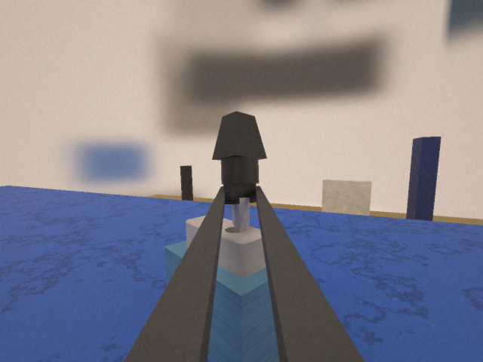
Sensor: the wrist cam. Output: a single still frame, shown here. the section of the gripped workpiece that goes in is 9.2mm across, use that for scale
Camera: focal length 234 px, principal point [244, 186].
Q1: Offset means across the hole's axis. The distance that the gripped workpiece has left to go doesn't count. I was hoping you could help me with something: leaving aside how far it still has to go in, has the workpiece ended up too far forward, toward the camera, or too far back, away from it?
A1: forward
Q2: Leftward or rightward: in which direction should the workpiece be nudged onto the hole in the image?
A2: Leftward
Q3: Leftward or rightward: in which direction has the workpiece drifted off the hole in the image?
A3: Rightward
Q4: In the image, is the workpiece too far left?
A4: No
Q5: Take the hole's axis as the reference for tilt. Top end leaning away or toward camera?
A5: away
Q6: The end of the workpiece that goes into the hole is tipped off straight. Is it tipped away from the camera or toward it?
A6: toward
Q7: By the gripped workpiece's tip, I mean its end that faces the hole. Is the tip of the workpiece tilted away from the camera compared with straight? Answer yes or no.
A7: no
